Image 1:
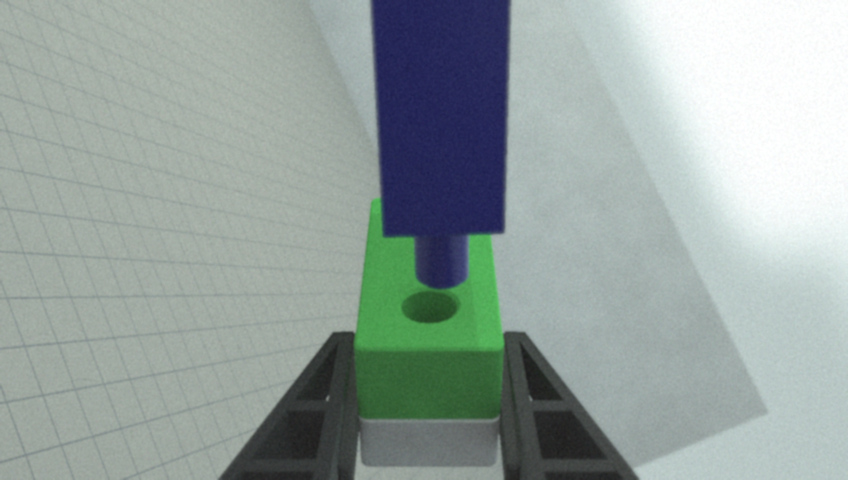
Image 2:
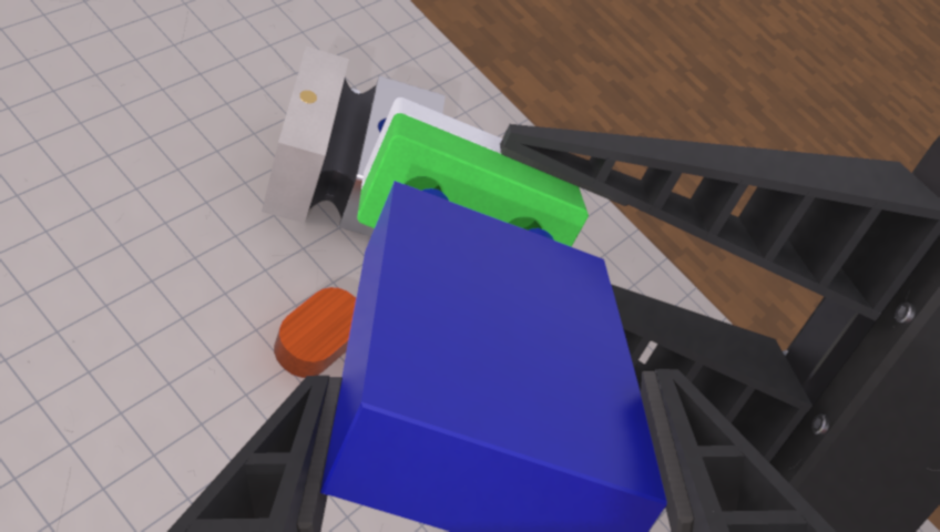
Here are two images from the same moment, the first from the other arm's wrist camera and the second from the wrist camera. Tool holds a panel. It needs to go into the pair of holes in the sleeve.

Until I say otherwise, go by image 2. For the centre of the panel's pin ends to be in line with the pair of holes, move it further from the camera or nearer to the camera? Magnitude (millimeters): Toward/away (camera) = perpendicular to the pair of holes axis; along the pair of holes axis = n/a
0.7 mm further

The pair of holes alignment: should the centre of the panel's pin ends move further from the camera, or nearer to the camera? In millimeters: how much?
0.7 mm further

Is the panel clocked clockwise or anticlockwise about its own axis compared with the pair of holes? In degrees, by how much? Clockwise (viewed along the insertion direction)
1.6° anticlockwise

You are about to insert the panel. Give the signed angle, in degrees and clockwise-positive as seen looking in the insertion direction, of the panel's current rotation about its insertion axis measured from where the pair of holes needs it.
-1.6°

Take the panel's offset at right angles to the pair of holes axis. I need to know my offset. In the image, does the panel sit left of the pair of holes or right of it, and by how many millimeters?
Right of it, 1.9 mm

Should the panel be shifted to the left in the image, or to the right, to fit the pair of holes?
It should be shifted to the left.

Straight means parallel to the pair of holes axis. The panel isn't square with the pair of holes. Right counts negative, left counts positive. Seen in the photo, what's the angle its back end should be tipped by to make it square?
-1.9°

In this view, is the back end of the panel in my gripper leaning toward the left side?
Yes

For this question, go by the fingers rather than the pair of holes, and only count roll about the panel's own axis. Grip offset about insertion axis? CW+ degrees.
+24.2°

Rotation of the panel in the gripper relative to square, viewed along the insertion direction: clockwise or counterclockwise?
Clockwise
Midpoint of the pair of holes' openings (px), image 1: (429, 262)
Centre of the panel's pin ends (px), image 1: (439, 237)
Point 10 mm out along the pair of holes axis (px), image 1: (429, 209)
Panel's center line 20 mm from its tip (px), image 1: (437, 120)
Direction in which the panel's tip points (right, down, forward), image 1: [0.02, 0.87, 0.50]
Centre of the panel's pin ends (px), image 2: (483, 225)
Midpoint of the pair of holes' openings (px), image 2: (473, 217)
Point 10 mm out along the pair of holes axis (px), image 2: (475, 239)
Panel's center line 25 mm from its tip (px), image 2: (486, 286)
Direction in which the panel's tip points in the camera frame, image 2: [-0.01, -0.48, 0.88]
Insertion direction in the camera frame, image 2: [-0.05, -0.47, 0.88]
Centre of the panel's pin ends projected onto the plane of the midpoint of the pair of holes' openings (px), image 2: (482, 213)
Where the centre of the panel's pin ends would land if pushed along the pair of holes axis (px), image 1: (438, 266)

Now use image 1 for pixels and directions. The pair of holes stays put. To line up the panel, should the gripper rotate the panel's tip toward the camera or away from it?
Rotate the tip 1.5° away from the camera.

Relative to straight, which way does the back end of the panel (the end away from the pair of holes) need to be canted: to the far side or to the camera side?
Camera side
